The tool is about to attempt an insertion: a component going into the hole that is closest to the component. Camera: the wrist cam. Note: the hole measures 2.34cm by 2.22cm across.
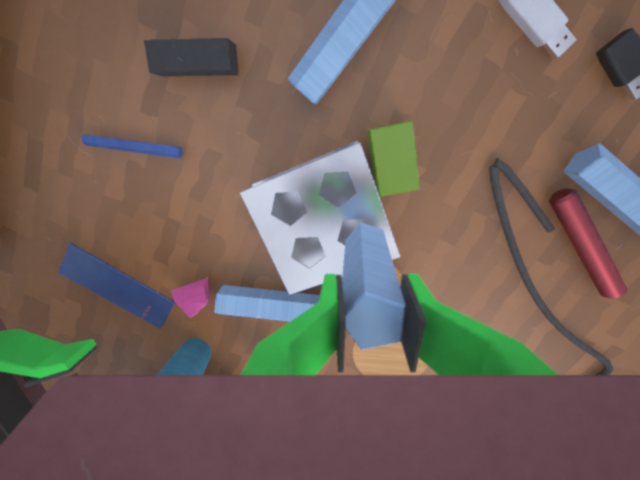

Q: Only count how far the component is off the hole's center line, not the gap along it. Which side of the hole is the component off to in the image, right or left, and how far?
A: Right, 6 mm
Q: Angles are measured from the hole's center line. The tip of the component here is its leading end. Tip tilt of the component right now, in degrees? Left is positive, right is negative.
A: -2°
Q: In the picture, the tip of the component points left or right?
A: right
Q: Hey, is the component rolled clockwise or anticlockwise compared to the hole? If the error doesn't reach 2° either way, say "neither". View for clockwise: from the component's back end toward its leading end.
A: Clockwise
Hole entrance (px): (355, 234)
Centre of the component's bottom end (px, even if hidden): (365, 240)
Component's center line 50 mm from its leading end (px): (369, 276)
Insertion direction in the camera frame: [0.06, -0.33, 0.94]
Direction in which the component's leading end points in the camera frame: [0.10, -0.32, 0.94]
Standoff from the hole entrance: 12 mm
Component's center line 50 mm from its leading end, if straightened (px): (374, 277)
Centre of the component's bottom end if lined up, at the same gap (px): (355, 240)
